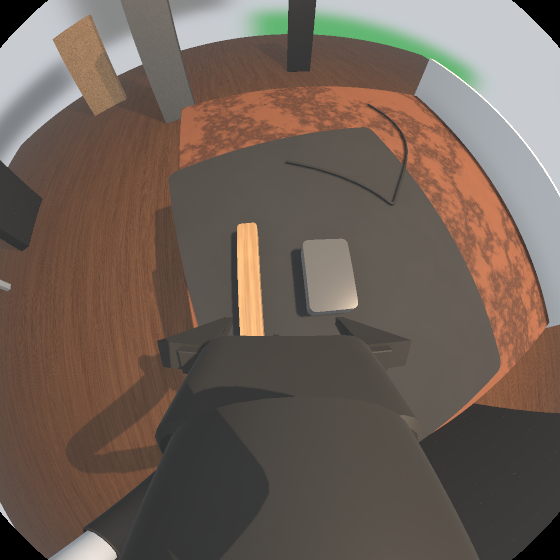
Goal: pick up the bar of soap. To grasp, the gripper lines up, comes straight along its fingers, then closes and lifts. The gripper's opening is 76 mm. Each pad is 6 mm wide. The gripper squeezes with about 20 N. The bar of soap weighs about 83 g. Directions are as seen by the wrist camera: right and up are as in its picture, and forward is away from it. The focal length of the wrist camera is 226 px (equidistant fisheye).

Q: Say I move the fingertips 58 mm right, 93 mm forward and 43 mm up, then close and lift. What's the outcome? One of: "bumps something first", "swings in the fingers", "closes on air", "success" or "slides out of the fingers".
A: success

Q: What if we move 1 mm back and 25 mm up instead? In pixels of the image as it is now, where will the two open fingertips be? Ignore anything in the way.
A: [231, 286] and [336, 287]

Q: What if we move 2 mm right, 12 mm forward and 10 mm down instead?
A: [238, 330] and [333, 330]
